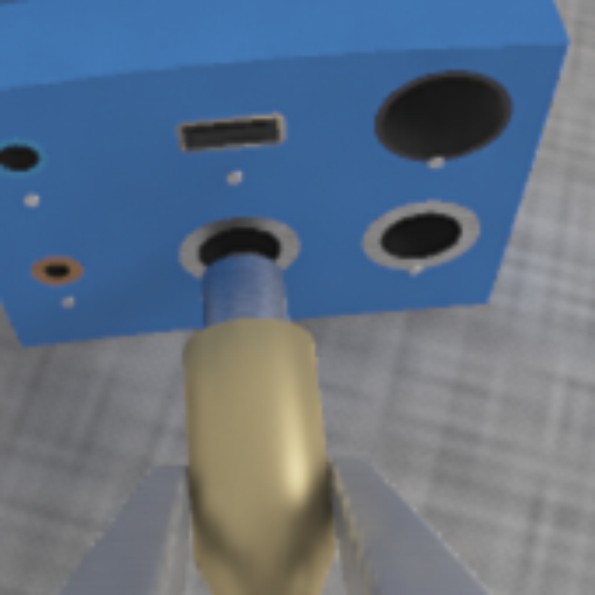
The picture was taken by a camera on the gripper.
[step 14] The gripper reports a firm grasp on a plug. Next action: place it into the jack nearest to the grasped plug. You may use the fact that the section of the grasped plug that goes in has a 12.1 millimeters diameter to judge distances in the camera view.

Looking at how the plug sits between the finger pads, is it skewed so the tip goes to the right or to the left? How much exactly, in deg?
left, 2 degrees
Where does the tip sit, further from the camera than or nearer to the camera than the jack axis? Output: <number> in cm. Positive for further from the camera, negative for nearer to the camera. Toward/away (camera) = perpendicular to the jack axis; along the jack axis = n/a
-0.1
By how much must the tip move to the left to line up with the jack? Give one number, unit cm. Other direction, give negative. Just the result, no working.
0.0
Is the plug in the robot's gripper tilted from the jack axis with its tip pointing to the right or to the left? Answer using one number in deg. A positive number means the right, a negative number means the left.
1
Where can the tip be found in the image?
(241, 268)
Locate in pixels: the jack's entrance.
(239, 251)
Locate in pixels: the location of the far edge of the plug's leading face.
(242, 283)
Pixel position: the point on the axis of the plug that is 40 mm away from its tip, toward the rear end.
(262, 525)
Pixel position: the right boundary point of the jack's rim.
(282, 247)
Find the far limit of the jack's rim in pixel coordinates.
(242, 273)
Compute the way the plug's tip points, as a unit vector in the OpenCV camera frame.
[-0.05, -0.93, 0.36]
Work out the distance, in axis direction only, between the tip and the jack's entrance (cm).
0.4 cm
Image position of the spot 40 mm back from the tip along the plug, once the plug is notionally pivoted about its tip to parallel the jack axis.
(268, 525)
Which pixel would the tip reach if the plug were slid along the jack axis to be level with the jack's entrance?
(239, 248)
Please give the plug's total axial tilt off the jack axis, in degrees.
1 degree
